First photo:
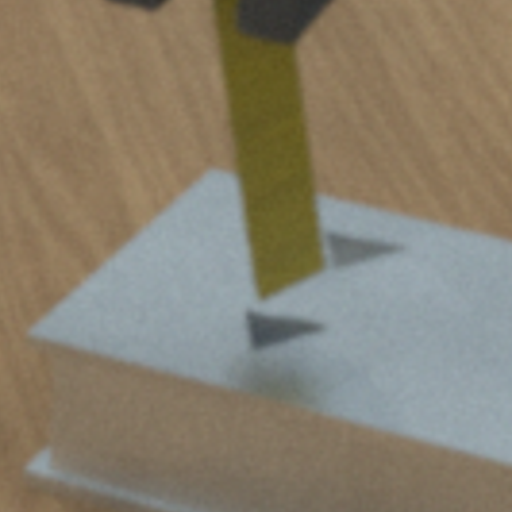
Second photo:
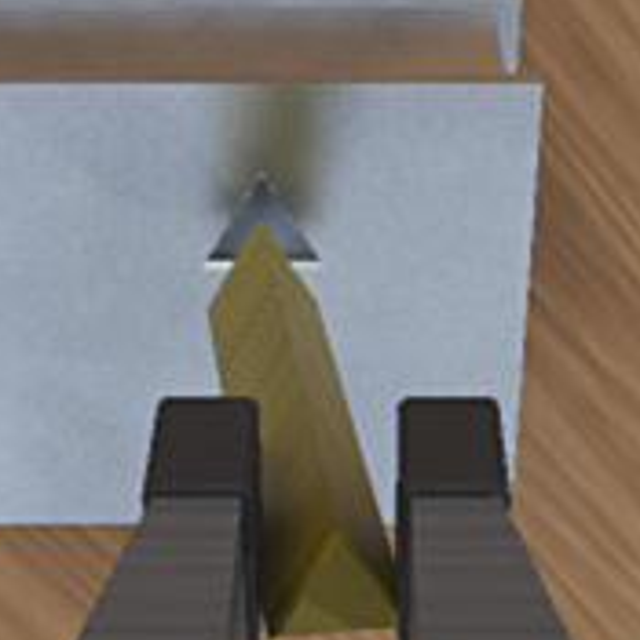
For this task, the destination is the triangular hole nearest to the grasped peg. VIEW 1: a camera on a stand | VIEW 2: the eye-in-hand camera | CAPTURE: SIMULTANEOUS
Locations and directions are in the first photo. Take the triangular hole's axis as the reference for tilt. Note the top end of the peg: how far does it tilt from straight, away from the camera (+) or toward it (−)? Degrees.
-5°
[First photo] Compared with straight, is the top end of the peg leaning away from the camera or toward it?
Toward
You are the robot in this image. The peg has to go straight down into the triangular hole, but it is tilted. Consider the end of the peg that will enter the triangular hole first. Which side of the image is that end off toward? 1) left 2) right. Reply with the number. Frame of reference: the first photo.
2
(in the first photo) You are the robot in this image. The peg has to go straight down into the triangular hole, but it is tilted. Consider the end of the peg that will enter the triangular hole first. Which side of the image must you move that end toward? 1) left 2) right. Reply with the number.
1
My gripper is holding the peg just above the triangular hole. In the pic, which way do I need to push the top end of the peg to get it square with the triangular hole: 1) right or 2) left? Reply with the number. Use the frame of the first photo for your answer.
1
